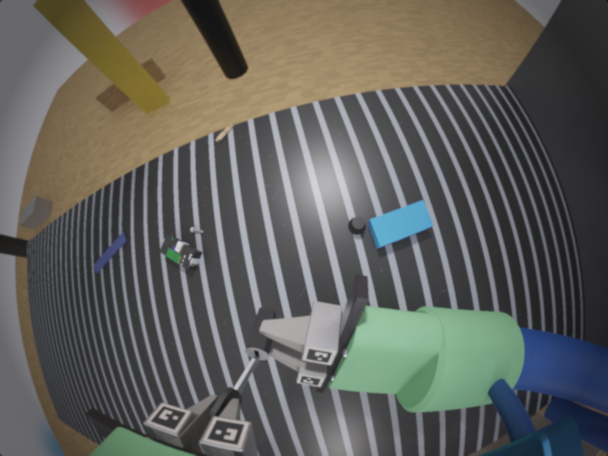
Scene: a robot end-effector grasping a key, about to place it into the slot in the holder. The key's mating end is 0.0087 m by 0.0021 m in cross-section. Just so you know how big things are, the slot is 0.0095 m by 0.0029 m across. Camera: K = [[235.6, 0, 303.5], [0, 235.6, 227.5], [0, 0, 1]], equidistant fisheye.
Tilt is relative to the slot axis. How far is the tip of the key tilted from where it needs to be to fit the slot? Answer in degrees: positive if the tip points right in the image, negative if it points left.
+13°
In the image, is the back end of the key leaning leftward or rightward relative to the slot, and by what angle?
Leftward, 13°
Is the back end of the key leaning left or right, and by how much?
Left, 13°
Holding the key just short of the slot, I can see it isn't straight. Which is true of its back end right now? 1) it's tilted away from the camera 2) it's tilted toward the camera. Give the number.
1
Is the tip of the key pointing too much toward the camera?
Yes
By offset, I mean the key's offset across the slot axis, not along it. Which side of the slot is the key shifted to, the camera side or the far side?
The far side, 3.7 mm.
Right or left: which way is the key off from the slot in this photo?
It's off to the right.
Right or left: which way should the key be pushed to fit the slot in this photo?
It should be pushed to the left.
